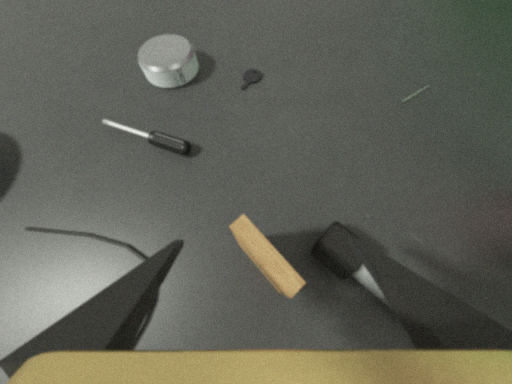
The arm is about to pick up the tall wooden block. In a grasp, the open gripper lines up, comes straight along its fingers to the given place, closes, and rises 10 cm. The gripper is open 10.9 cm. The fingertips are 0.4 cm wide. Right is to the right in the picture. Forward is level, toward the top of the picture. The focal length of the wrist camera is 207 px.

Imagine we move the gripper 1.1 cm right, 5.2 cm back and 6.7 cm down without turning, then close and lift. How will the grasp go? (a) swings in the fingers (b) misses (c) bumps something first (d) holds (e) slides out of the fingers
b

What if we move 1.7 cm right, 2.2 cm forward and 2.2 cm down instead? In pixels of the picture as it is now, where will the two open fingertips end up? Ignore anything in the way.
[217, 218] and [354, 216]

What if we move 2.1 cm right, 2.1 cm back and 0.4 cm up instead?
[210, 275] and [392, 274]

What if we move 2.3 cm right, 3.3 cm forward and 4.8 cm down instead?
[230, 215] and [346, 214]

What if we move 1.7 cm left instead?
[158, 241] and [322, 240]

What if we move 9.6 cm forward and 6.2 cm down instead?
[214, 165] and [311, 163]

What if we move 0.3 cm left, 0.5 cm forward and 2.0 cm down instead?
[189, 239] and [333, 237]

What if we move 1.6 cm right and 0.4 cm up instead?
[206, 240] and [376, 238]
